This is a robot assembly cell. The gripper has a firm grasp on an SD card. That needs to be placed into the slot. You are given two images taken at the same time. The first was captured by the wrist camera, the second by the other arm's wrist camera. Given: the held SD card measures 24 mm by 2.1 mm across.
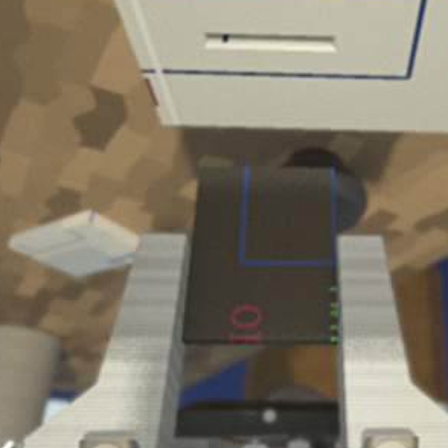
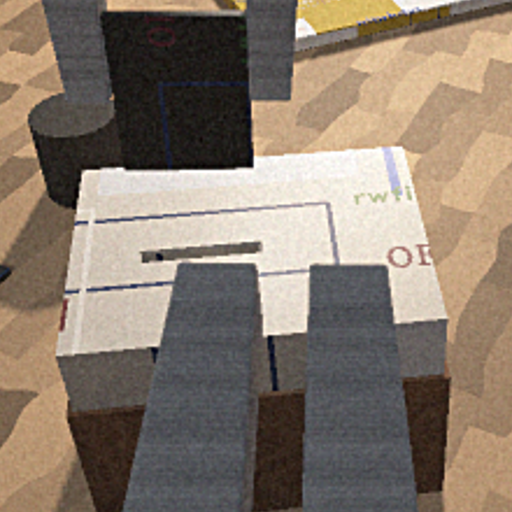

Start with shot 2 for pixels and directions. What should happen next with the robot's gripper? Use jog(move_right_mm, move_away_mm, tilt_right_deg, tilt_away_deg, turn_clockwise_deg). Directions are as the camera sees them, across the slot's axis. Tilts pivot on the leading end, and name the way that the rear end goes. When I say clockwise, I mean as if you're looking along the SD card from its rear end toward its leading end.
jog(-0.4, 5.6, -2, 0, -2)
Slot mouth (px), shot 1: (269, 42)
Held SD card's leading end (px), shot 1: (267, 170)
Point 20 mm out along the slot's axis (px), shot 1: (261, 125)
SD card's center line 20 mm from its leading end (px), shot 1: (263, 271)
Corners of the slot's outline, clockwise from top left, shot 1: (204, 35), (333, 38), (333, 48), (206, 45)
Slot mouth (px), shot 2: (201, 251)
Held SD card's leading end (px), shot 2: (190, 167)
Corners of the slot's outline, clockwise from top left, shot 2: (141, 252), (259, 242), (260, 250), (141, 261)
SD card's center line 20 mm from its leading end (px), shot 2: (180, 75)
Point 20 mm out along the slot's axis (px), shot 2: (188, 175)
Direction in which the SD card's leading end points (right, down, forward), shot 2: [-0.05, 0.75, 0.66]
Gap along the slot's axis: 25.7 mm
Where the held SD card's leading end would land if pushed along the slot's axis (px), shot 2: (205, 268)
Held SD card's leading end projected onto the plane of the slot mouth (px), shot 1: (276, 62)

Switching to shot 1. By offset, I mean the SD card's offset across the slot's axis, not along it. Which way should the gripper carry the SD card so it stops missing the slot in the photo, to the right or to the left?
It should carry it to the left.

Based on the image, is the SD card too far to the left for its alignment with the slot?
No
